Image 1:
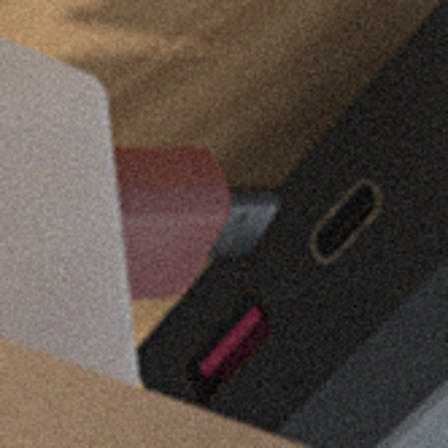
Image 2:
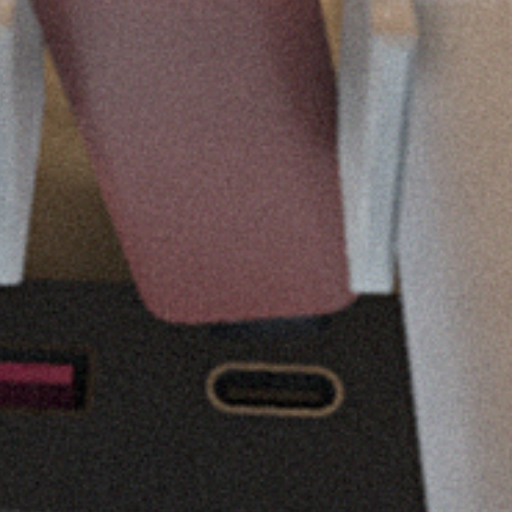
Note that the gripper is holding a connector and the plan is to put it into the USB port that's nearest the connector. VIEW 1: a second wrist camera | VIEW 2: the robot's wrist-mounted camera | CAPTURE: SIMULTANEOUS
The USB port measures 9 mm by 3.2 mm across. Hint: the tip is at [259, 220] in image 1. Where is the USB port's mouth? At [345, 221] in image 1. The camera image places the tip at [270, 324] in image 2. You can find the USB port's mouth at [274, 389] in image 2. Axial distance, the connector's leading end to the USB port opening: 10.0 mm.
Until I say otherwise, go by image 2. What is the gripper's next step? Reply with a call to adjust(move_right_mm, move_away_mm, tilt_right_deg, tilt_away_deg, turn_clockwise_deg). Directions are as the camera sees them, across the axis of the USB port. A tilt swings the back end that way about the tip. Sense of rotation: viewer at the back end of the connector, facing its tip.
adjust(0.7, 0.4, 11, 0, 1)

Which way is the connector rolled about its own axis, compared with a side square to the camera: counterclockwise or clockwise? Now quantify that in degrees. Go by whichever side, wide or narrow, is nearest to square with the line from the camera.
13 degrees clockwise
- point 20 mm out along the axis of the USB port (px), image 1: [175, 201]
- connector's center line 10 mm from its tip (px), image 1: [161, 223]
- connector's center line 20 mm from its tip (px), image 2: [222, 153]
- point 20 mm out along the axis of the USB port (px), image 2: [290, 241]
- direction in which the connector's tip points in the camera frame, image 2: [0.18, 0.60, 0.78]
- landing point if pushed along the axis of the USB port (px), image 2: [264, 393]
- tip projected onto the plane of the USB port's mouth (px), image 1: [342, 230]

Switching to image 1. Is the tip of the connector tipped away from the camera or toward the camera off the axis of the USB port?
toward

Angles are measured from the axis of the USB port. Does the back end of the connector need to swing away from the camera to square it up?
No
